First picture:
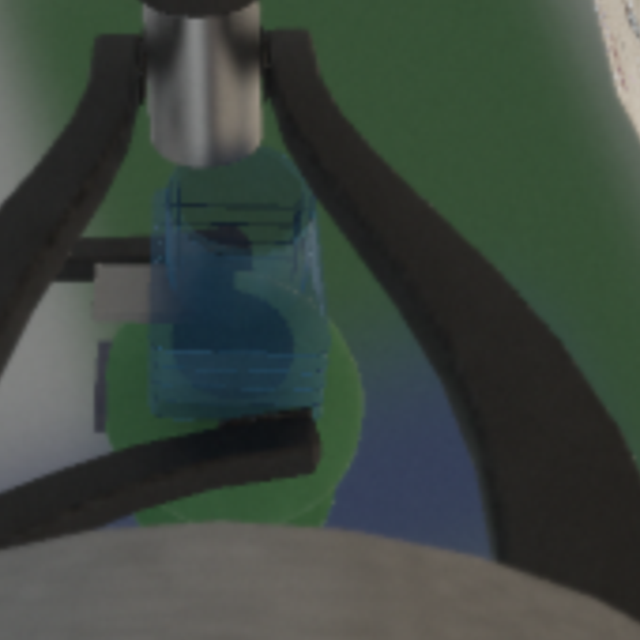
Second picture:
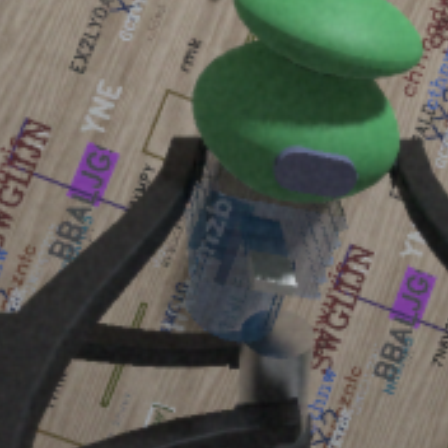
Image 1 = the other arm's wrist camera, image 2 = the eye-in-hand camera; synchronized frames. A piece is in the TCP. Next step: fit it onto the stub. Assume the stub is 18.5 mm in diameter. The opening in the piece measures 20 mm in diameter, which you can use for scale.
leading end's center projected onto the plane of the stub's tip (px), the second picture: (229, 321)
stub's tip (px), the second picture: (277, 332)
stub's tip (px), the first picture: (205, 134)
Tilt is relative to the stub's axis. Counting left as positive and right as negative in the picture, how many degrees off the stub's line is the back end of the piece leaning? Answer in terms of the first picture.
2.6°
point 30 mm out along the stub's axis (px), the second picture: (284, 229)
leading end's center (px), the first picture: (239, 195)
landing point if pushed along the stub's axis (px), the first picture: (239, 176)
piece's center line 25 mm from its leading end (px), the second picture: (257, 228)
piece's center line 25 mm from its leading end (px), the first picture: (235, 290)
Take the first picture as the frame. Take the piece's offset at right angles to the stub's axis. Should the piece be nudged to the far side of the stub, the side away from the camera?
Yes
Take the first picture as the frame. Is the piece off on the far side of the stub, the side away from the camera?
No
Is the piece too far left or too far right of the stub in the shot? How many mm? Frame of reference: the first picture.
Right, 5 mm
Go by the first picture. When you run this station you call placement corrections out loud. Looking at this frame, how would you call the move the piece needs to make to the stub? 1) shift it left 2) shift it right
1
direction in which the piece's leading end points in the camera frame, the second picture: [-0.28, 0.90, 0.33]
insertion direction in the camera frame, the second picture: [-0.05, 0.94, 0.32]
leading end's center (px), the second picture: (230, 309)
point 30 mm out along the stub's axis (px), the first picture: (211, 276)
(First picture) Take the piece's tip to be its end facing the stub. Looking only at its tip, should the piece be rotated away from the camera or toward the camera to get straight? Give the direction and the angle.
Away from the camera, 13.4°
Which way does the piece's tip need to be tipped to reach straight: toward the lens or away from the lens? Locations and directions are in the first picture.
Away from the lens, by 13.4°.
